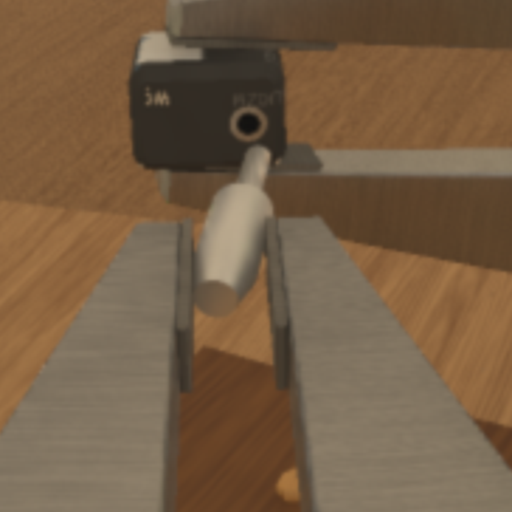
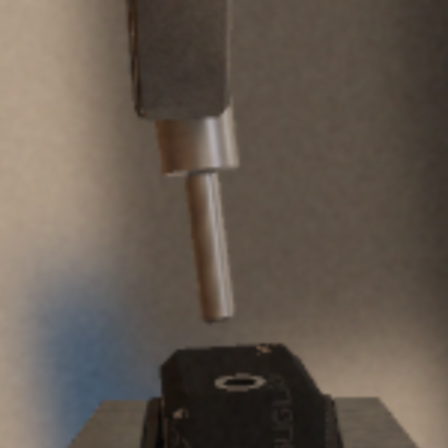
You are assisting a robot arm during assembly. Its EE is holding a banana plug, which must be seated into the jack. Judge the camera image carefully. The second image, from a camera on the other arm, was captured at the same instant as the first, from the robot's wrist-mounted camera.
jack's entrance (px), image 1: [248, 123]
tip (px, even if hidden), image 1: [258, 155]
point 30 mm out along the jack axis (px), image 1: [255, 200]
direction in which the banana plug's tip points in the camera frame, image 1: [0.16, -0.37, 0.92]
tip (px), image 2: [219, 321]
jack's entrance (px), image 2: [239, 382]
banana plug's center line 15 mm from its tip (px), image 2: [203, 196]
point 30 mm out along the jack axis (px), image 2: [231, 135]
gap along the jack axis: 8 mm
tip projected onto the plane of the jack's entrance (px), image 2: [221, 387]
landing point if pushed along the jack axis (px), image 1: [256, 136]
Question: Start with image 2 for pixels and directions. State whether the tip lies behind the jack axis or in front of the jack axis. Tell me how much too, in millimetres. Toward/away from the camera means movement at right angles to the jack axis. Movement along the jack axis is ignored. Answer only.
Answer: 2 mm in front
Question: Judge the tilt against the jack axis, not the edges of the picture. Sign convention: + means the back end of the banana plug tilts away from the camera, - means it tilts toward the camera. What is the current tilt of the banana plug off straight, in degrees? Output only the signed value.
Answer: +10
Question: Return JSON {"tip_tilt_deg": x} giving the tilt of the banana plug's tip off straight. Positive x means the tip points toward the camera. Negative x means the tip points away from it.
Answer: {"tip_tilt_deg": 10}
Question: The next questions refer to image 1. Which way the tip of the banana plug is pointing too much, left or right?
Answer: It points too much to the right.
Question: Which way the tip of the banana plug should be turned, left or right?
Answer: It should be turned to the left.
